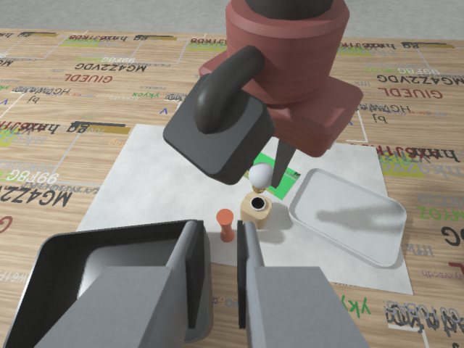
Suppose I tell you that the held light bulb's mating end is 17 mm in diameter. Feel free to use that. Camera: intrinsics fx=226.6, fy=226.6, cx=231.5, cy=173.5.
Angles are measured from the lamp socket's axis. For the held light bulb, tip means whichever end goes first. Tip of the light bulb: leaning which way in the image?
Left

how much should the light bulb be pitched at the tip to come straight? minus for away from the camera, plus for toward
+10°

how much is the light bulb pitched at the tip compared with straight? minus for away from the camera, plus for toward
-10°

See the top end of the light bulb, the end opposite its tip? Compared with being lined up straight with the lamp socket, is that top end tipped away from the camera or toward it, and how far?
Toward the camera, 10 degrees.

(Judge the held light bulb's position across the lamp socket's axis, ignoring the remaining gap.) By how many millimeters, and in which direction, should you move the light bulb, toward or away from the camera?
3 mm away from the camera

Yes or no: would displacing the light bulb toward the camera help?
No

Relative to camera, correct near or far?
Far
